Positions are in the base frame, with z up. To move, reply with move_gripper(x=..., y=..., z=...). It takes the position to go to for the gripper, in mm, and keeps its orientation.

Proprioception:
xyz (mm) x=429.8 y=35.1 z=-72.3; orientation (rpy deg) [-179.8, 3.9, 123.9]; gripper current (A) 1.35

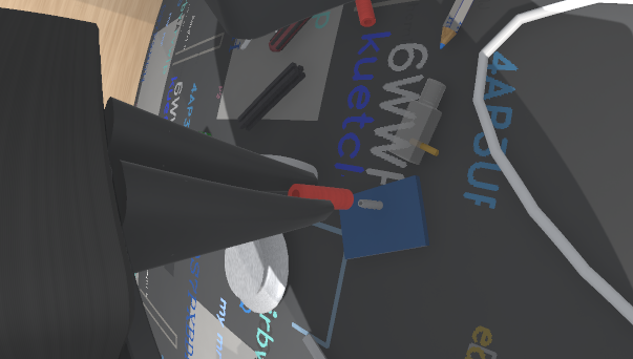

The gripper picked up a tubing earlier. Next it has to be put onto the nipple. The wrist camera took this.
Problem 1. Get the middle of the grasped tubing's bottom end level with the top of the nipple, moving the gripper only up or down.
move_gripper(x=429.8, y=35.1, z=-84.2)
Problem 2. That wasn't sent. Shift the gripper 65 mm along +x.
move_gripper(x=494.8, y=35.1, z=-72.3)
